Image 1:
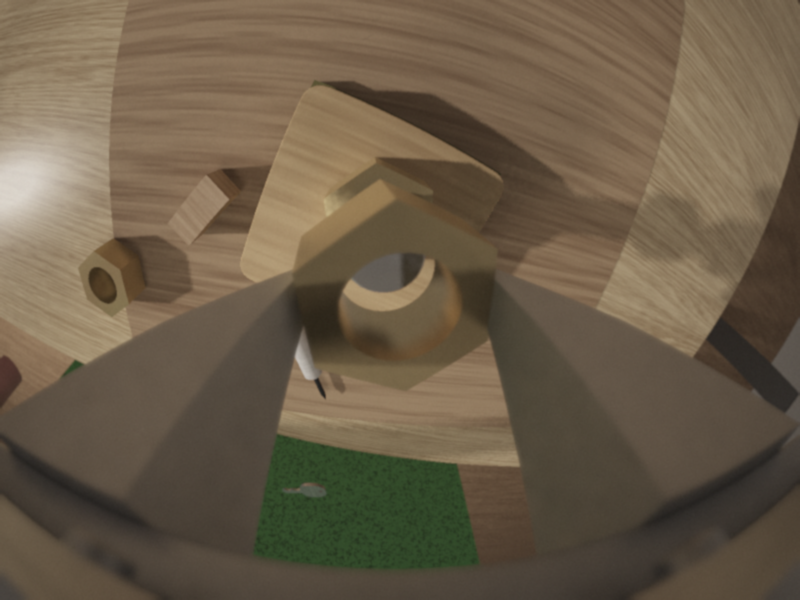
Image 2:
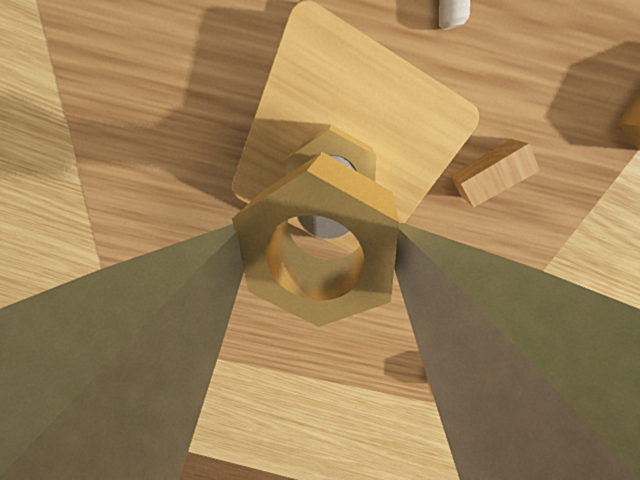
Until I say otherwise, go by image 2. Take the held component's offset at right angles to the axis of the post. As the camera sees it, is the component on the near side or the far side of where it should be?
the far side
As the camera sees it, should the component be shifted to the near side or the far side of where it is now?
the near side
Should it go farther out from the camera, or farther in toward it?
Farther in toward the camera, 1.2 mm.
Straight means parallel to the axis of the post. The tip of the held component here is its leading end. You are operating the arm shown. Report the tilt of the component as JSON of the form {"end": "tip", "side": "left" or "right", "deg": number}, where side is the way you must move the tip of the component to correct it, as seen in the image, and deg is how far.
{"end": "tip", "side": "left", "deg": 5.6}
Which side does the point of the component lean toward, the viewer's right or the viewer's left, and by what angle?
The viewer's right, 5.6°
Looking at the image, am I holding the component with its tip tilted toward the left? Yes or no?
No
